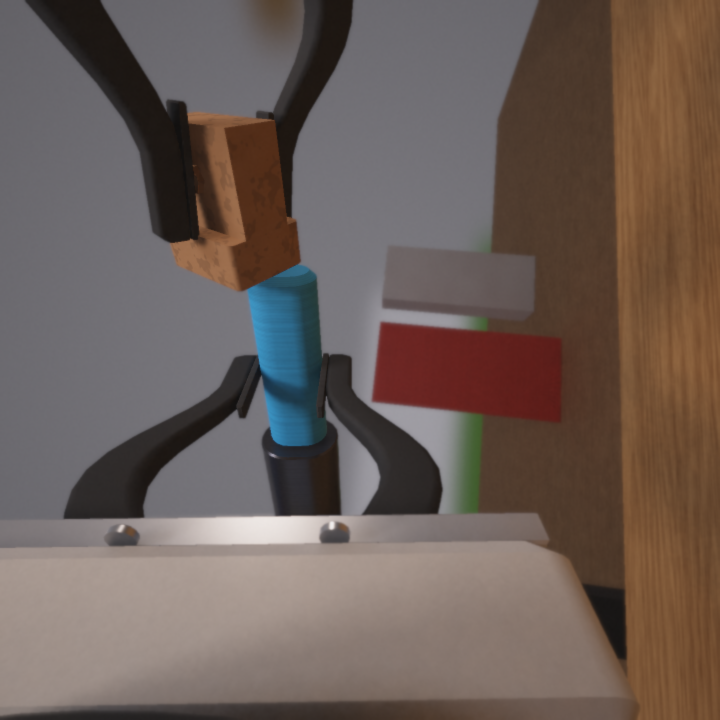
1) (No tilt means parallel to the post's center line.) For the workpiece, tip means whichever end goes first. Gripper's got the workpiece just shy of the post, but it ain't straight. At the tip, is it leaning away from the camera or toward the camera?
Away
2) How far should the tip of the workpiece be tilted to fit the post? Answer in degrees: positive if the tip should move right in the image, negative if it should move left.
-2°
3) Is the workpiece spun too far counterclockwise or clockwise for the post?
Clockwise
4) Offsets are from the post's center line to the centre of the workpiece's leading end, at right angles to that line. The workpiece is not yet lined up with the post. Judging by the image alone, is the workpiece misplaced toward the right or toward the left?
Toward the left
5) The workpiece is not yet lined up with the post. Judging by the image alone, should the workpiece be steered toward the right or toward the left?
Toward the right
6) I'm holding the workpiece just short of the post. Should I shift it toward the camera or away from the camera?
I should shift it toward the camera.
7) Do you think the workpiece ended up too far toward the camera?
No
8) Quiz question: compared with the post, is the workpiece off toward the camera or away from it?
Away from it
